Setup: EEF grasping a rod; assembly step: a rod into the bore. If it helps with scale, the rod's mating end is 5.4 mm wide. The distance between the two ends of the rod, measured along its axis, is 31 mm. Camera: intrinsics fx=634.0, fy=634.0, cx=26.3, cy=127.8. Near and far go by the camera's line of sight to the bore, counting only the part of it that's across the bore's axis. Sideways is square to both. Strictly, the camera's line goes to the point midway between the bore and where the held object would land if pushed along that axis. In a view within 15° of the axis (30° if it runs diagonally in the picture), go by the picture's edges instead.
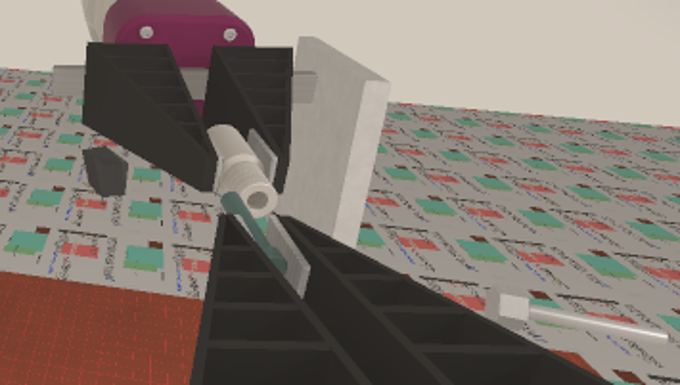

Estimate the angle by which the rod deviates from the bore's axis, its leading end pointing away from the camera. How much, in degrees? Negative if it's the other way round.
-2
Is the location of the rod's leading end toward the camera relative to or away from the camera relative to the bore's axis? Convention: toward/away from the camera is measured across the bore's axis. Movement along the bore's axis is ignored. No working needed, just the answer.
toward
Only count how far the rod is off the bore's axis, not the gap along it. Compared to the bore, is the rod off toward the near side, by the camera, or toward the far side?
Toward the near side, 8.9 mm.
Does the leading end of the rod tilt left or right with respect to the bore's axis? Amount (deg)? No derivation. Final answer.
0 degrees
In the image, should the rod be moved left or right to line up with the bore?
Right
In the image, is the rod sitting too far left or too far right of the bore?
Left
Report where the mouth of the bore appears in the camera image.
[257, 201]
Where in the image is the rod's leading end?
[230, 199]
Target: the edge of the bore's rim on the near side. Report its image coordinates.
[253, 193]
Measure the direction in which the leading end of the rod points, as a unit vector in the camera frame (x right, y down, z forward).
[-0.02, -0.42, 0.91]
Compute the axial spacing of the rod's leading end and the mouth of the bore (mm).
5.8 mm
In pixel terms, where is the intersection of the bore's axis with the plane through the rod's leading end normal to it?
[265, 212]
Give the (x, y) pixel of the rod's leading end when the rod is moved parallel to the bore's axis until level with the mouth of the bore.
[224, 189]
